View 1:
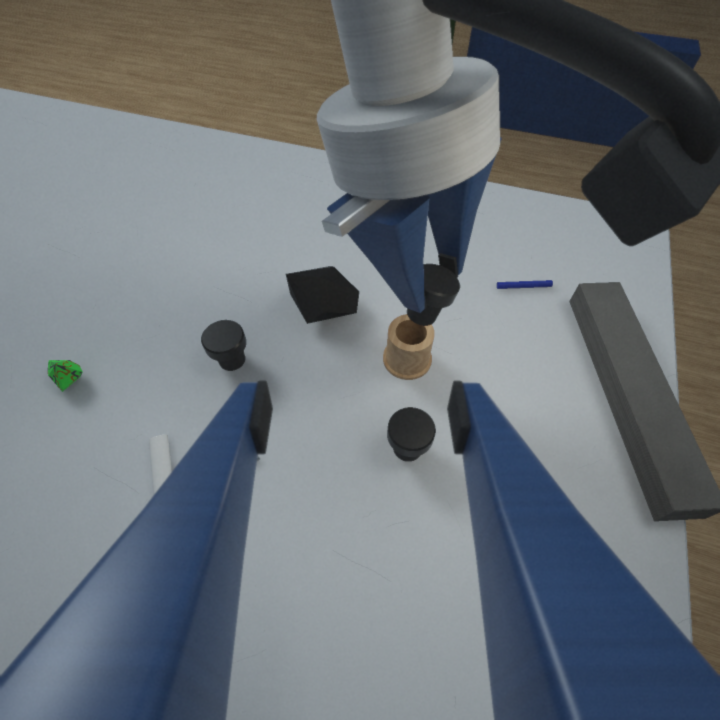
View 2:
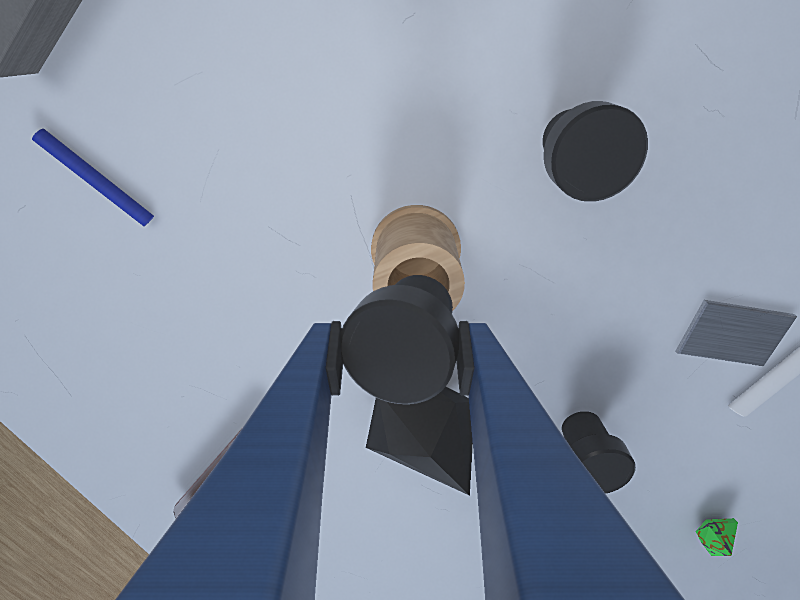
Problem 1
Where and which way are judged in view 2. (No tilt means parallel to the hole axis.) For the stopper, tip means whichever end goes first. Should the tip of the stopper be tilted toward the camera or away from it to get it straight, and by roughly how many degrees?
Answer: Toward the camera, 6°

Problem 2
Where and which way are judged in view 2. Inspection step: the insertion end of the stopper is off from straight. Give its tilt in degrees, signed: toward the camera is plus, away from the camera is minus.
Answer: -6°

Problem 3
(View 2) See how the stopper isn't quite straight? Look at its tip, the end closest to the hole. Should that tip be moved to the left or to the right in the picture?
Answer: Left

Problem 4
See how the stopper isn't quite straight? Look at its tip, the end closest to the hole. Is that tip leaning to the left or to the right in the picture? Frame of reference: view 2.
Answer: Right

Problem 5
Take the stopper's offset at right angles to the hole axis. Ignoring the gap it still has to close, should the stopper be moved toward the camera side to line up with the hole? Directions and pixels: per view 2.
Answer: No

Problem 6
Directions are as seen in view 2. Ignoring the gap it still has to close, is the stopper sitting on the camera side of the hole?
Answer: Yes

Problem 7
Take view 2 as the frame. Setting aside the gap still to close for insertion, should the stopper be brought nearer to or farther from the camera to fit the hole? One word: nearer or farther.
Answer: farther
